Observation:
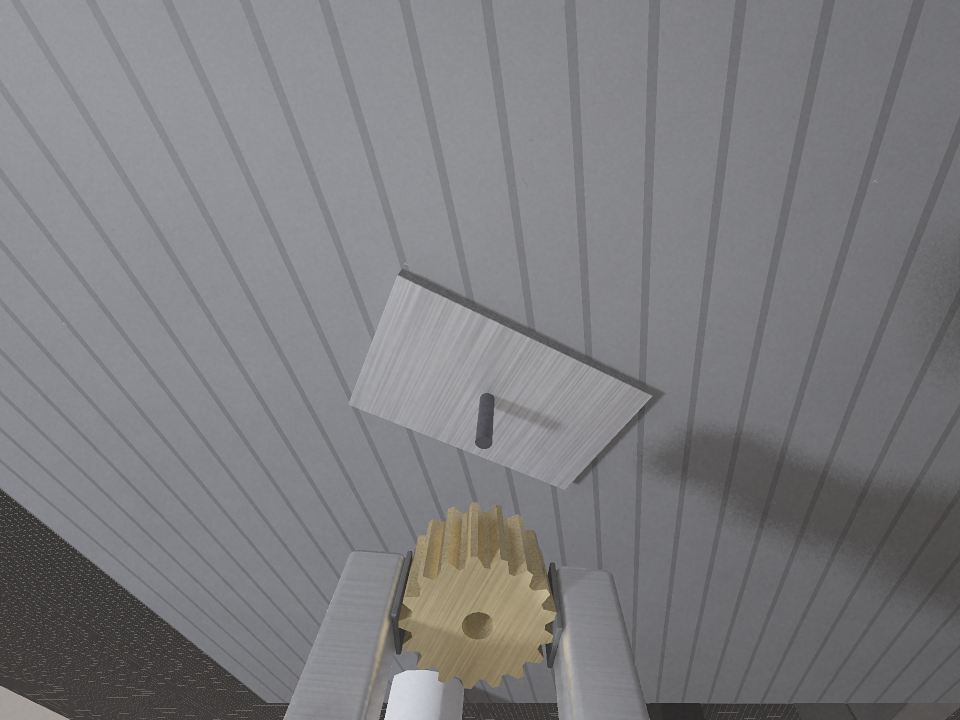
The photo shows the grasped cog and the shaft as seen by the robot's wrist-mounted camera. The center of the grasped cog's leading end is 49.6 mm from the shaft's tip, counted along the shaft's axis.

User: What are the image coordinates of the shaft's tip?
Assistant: [483, 442]

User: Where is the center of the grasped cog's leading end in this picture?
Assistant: [477, 560]

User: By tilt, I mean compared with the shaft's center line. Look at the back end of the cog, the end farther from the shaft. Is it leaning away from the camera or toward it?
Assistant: Toward it

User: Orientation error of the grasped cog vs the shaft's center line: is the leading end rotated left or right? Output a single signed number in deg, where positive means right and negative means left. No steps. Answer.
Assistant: -3

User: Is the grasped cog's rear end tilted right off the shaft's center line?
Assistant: yes

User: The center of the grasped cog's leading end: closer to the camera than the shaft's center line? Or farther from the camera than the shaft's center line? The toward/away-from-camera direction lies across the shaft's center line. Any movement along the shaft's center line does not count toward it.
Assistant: closer

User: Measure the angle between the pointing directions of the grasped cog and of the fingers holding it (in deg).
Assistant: 16°

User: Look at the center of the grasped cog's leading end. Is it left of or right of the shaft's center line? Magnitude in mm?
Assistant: right, 0.9 mm

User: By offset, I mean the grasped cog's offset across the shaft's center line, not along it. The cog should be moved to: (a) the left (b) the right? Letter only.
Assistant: a

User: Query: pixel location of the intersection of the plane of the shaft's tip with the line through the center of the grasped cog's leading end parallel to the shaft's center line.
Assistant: [487, 428]

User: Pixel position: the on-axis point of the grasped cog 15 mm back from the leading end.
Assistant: [478, 610]

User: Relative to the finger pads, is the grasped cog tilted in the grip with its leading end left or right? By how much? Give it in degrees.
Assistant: left, 3°

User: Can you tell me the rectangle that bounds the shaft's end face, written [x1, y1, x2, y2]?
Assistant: [475, 436, 492, 449]
